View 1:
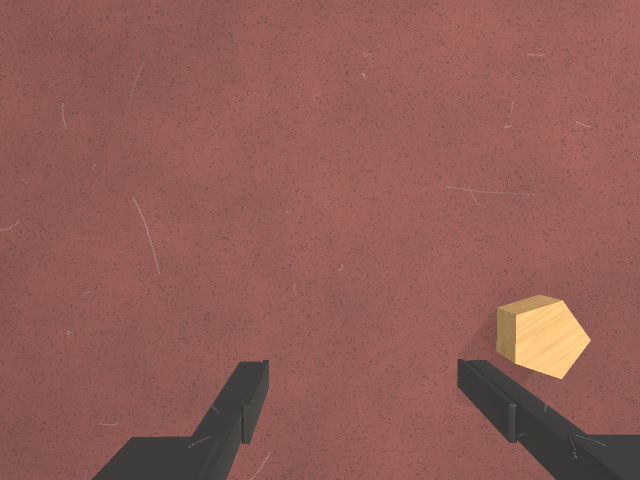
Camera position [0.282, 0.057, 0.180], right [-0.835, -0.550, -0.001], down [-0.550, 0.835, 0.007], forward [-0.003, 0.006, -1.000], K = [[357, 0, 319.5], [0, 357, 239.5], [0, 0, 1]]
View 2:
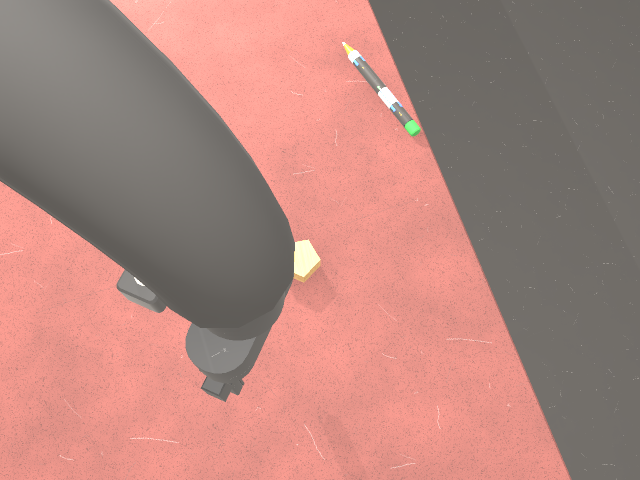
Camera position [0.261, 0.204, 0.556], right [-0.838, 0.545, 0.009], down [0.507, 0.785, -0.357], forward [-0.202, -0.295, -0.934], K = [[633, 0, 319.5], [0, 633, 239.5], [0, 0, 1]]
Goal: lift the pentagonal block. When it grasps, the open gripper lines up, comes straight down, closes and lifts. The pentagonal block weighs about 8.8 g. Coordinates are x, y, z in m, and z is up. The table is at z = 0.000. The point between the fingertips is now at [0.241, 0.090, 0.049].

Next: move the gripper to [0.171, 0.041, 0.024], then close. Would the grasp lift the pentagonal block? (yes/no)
no

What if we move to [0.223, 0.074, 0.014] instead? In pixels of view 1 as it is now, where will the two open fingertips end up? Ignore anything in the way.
[332, 339] and [480, 338]

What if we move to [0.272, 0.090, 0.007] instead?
[227, 305] and [370, 305]

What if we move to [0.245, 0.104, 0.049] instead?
[241, 399] and [428, 399]
